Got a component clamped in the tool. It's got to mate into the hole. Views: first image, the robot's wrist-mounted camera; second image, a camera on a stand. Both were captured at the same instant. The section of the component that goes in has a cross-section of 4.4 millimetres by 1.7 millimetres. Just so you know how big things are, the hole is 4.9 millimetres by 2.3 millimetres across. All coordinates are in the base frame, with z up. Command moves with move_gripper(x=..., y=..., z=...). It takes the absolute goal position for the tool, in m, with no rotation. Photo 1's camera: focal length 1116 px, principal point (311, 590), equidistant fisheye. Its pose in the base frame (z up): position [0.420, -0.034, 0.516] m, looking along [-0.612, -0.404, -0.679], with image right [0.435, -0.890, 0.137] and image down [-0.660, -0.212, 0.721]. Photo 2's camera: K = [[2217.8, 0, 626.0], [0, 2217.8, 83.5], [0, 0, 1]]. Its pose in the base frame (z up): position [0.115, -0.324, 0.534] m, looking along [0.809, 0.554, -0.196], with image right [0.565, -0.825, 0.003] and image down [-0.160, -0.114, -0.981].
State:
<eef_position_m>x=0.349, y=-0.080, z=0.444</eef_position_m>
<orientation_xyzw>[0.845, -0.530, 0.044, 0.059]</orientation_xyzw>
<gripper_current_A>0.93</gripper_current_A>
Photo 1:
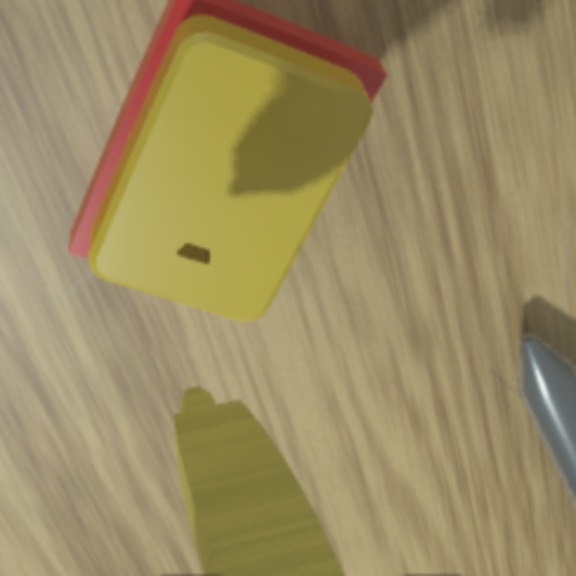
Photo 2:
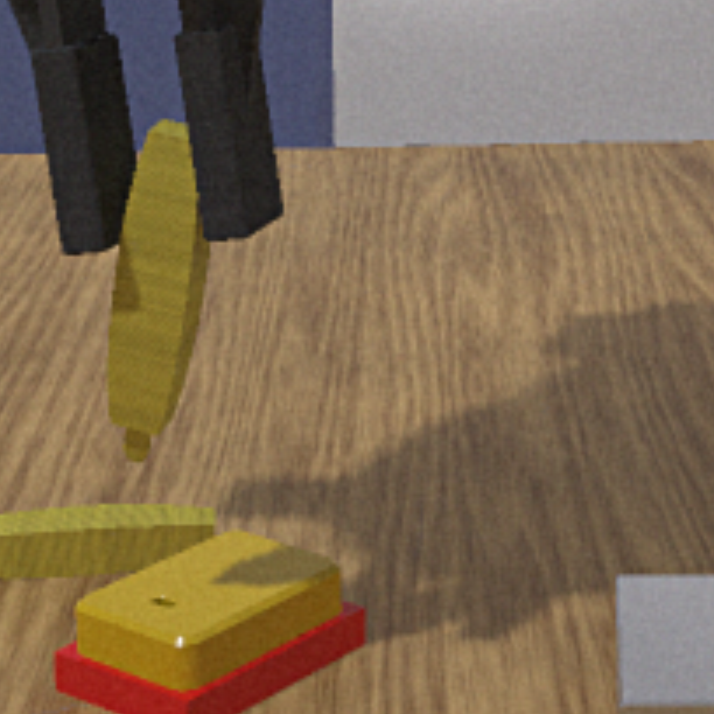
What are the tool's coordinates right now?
x=0.349, y=-0.080, z=0.444

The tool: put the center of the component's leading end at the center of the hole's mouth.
move_gripper(x=0.354, y=-0.080, z=0.418)

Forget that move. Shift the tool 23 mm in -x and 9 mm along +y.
move_gripper(x=0.326, y=-0.071, z=0.444)
